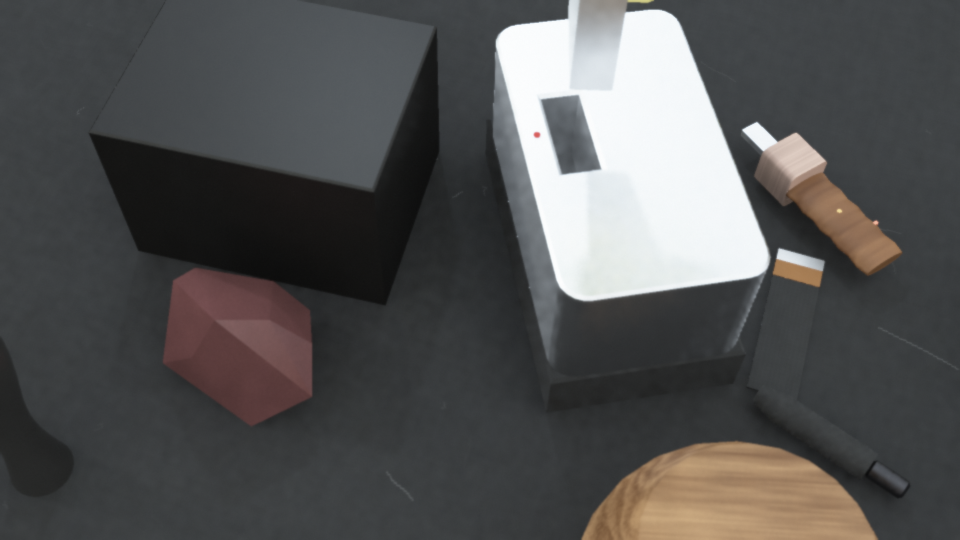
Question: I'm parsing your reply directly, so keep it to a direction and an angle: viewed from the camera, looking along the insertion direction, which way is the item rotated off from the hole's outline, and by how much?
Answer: clockwise 12.3°

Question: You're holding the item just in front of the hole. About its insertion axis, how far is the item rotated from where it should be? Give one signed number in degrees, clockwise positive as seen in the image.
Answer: +12.3°

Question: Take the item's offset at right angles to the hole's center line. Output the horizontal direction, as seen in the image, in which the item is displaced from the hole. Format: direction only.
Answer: right

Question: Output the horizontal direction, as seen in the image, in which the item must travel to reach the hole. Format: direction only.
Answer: left
